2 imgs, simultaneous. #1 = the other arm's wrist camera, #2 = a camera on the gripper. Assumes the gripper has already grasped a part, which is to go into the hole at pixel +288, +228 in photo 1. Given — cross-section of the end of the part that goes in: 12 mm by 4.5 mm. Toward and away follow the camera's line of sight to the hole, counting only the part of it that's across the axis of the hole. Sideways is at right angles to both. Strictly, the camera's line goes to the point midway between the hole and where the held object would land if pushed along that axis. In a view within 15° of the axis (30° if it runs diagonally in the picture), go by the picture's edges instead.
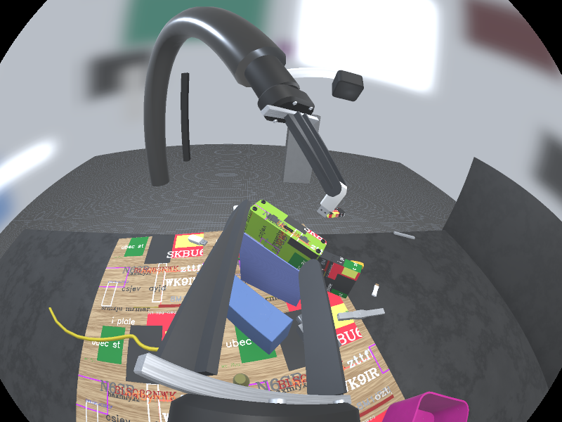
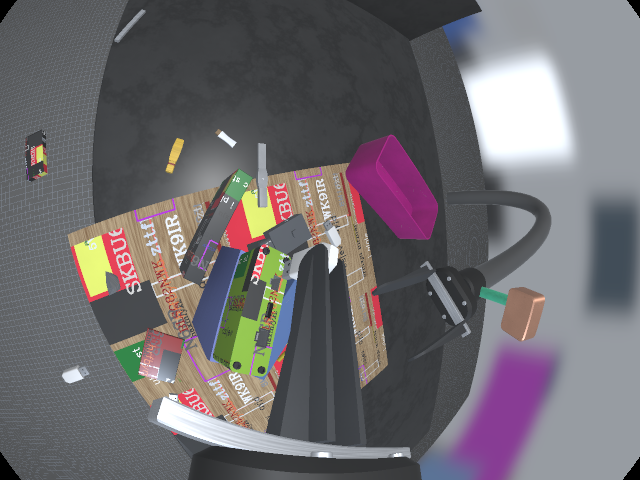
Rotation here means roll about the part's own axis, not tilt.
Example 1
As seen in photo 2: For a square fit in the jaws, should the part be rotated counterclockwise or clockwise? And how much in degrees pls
Clockwise, 13 deg

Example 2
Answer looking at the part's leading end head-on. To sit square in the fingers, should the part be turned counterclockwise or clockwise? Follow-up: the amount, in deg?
Counterclockwise, 13 deg
